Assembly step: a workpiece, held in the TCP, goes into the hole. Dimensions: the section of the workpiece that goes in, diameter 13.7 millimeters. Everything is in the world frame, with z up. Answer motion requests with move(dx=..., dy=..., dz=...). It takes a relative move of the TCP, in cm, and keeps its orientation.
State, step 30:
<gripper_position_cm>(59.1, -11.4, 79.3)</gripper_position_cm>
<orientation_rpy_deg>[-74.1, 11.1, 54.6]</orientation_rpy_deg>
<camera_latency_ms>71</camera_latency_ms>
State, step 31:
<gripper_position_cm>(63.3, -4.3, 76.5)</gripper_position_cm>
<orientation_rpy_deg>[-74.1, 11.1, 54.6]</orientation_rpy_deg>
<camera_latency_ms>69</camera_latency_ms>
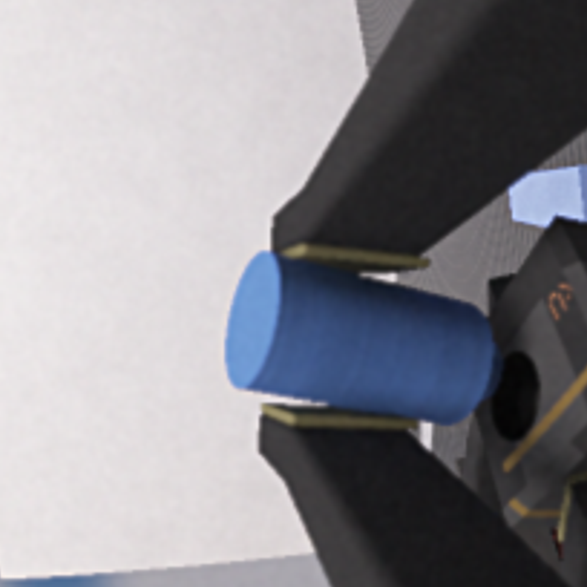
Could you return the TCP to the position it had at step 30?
move(dx=-4.2, dy=-7.1, dz=2.8)

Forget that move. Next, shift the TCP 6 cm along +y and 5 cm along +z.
move(dx=0.0, dy=6.0, dz=5.0)
